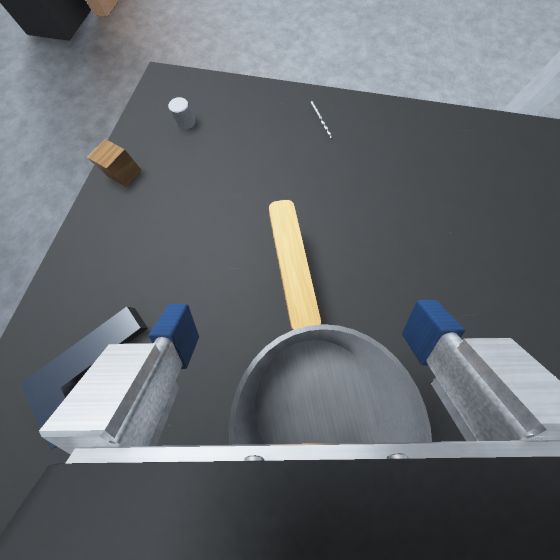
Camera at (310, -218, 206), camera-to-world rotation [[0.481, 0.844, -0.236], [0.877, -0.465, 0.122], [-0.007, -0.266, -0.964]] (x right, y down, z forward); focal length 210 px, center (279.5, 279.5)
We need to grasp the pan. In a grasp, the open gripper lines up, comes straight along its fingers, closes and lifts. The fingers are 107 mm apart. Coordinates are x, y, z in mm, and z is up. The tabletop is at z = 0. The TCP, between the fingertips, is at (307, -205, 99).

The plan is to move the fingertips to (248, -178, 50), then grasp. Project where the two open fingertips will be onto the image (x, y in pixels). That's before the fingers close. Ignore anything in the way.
(221, 244) and (354, 242)

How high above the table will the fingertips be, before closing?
50 mm

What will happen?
It swings in the fingers, since they grip too far from its center of mass.
